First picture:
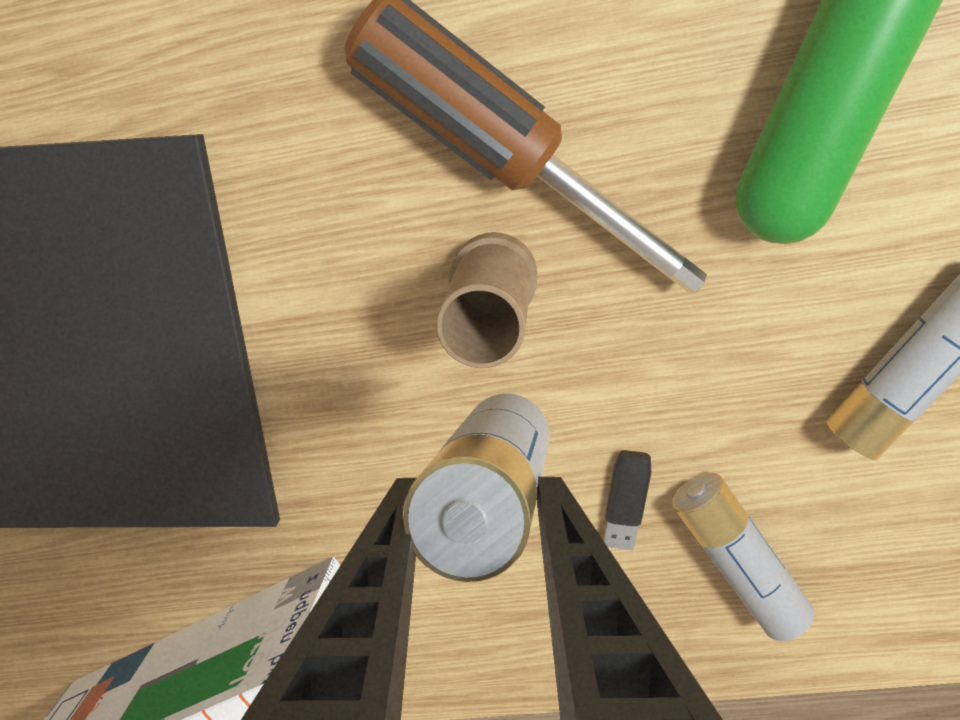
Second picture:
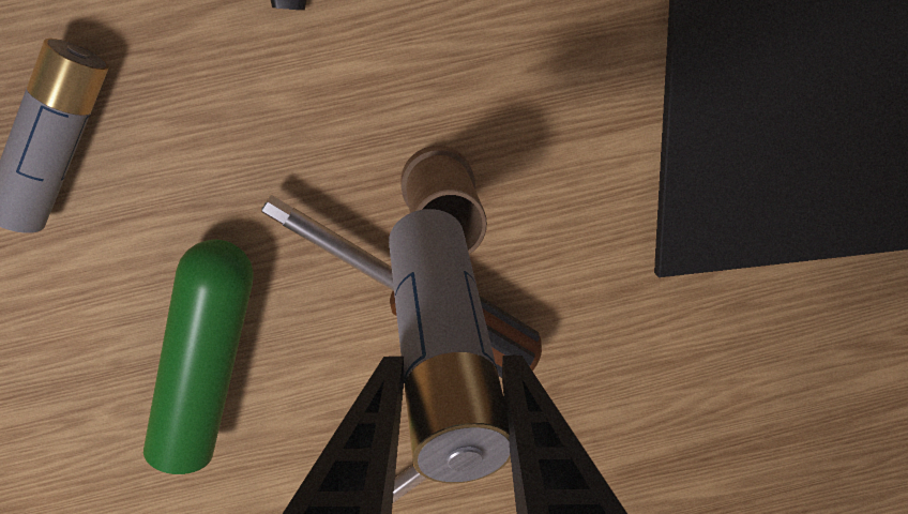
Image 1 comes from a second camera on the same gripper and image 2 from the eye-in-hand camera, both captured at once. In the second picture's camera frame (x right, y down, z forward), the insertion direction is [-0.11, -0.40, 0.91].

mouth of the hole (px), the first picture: [480, 327]
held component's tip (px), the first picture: [507, 434]
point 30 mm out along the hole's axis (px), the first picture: [469, 369]
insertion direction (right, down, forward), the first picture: [0.09, -0.39, 0.91]
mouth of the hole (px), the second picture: [449, 226]
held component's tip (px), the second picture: [426, 238]
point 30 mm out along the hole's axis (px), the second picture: [459, 261]
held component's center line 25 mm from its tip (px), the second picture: [437, 300]
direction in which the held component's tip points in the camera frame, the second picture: [-0.14, -0.65, 0.75]
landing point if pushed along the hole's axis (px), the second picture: [418, 192]
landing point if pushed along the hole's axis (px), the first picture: [516, 368]

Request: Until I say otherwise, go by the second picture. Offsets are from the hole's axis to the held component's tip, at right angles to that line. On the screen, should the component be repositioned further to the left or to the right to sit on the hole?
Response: It should be repositioned further to the right.

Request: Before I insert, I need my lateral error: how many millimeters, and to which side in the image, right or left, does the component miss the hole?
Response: 8 mm, left

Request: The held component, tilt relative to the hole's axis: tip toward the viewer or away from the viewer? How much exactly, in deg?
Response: toward, 17°

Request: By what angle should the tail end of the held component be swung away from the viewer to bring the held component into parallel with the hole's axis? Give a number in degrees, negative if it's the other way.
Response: -17

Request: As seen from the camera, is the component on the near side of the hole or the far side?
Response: near

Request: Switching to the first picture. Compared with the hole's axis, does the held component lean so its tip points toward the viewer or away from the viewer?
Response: away

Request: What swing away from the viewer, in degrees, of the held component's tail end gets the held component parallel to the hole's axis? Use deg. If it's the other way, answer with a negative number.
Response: +16
